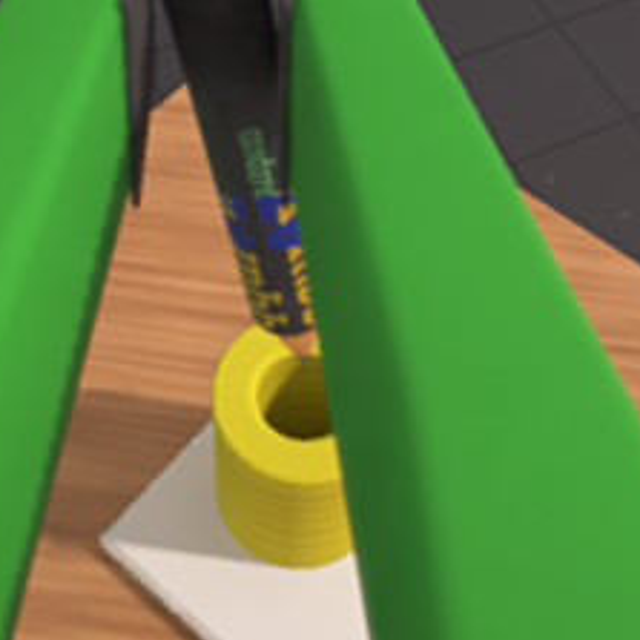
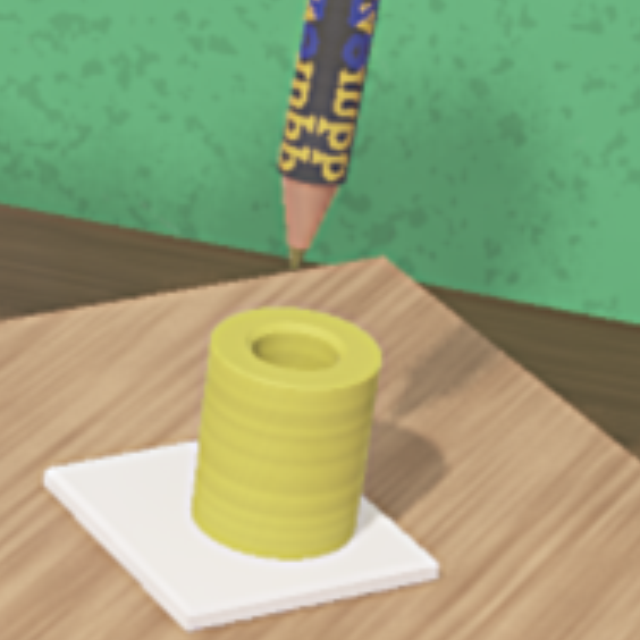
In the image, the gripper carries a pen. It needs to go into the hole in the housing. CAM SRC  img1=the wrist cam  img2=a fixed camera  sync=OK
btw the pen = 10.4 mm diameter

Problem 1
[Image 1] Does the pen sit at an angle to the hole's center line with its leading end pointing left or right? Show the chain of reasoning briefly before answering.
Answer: Leading end at [304, 360]
50 mm back along its center line: [248, 127]
If it were straight, that would be at [316, 127]
The difference has a component of 68.6 px left
At about 9.3 px/mm, that's 68.6 / 9.3 = 7.4 mm
Its upper end leans asin(7.4 / 50) = 9° that way, so its leading end points right
Answer: right
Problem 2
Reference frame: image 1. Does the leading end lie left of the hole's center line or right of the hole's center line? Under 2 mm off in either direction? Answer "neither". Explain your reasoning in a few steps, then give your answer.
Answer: Leading end at [304, 360], hole at [303, 392]
Gap along the axis ≈ 12.8 mm
Pushed straight in, it lands at [302, 405]
Its miss has a component of 0.6 px left
Scale that way ≈ 7.14 px/mm
Offset = 0.6 / 7.14 = 0.1 mm
Answer: neither
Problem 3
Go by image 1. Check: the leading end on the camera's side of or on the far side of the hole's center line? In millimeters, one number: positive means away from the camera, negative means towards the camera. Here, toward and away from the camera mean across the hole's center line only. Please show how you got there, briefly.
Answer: Image 1: leading end at [304, 360], hole at [303, 392]
Image 2: leading end at [294, 268], hole at [296, 346]
Let g be the gap along the axis, d the offset away from image 1's camera, and s the offset to the right in image 1
s ≈ -0.1 mm
In image 1 it looks 4.2 mm out along the axis: 0.46 g + 0.89 d = 4.2
In image 2 it looks 11.7 mm out along the axis: 0.89 g - 0.14 d - 0.44 s = 11.7
Solving: g = 12.8 mm, d = -1.9 mm
Answer: -1.9
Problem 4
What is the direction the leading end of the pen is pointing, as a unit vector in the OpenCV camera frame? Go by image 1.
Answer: [0.15, 0.69, 0.71]
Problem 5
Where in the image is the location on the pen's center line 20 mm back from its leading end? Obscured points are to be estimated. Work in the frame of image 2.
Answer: [317, 142]
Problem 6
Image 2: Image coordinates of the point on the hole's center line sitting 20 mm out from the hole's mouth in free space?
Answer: [312, 228]
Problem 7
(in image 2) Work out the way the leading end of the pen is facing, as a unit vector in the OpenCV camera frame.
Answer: [-0.12, 0.92, 0.37]
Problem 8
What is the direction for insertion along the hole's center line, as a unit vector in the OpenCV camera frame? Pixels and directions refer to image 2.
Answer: [-0.05, 0.87, 0.49]
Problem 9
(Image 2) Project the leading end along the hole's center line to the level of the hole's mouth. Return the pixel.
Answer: [284, 342]
